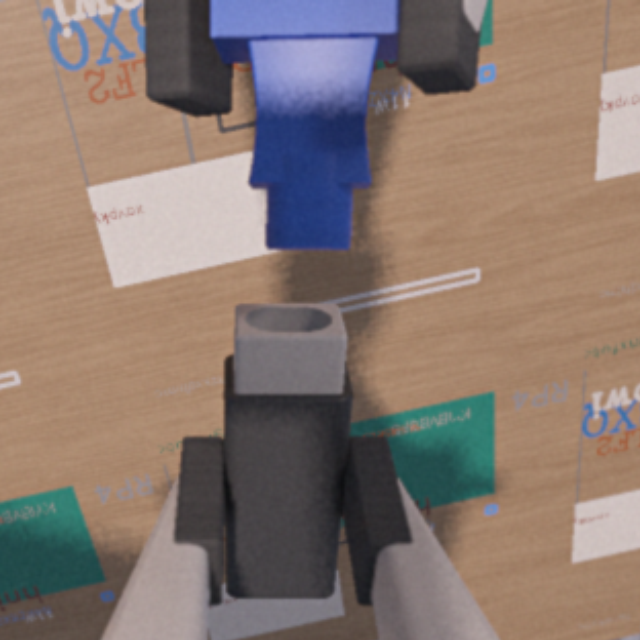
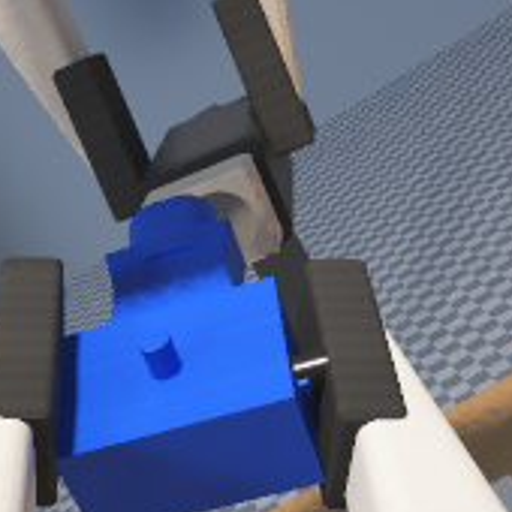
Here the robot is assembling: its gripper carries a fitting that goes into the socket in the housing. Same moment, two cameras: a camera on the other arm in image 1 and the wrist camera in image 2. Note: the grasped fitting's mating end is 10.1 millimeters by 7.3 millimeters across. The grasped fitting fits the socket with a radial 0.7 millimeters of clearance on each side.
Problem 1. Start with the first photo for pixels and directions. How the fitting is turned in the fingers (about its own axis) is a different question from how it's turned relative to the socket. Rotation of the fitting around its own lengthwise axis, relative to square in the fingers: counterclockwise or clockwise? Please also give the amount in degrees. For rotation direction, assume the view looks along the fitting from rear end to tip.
Counterclockwise, 21°
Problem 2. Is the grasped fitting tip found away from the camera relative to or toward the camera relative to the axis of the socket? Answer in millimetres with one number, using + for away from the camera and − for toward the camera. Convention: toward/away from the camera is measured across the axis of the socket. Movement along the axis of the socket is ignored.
-5
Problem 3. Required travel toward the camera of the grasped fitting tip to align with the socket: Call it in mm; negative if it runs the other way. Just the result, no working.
-5
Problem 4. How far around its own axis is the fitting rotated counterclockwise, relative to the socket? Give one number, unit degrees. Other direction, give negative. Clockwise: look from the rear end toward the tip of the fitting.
-6
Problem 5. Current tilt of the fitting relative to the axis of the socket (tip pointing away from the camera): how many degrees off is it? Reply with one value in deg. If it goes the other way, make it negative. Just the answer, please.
-20
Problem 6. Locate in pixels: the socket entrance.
(288, 318)
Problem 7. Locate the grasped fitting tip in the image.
(307, 249)
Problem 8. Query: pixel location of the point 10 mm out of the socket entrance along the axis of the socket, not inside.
(291, 242)
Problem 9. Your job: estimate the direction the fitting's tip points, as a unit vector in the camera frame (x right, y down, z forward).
[-0.01, 0.97, 0.26]
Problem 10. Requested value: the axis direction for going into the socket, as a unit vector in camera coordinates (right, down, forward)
[0.00, 0.82, 0.57]
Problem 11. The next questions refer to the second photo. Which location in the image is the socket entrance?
(209, 230)
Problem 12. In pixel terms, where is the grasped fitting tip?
(173, 224)
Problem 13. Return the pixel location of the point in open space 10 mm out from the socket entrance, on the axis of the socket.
(203, 256)
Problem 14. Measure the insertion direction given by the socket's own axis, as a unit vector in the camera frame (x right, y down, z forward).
[0.14, -0.36, 0.92]
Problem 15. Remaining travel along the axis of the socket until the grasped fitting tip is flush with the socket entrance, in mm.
11 mm
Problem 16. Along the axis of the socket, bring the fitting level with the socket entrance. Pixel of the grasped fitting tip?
(182, 199)
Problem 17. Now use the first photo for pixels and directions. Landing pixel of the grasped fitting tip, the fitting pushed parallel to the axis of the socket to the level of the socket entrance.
(303, 334)
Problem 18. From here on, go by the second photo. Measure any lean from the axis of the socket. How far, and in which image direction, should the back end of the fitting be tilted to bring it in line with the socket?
12° to the left
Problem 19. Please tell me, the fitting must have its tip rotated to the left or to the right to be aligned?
To the right.
